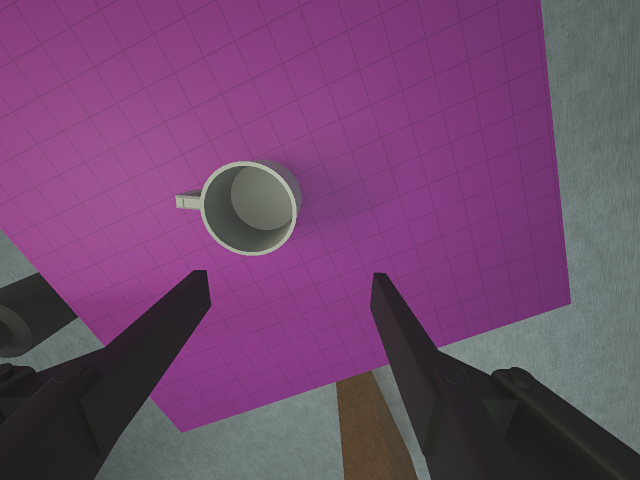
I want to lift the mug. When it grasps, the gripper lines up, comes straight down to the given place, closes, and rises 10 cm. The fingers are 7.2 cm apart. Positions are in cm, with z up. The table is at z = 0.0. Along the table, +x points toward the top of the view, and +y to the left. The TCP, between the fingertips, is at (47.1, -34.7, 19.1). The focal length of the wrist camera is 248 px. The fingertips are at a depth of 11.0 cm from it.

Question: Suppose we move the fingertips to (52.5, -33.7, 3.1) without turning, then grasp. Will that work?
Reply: No

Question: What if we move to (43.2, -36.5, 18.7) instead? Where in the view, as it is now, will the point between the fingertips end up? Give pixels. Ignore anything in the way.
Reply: (328, 351)

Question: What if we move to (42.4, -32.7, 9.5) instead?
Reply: (280, 281)
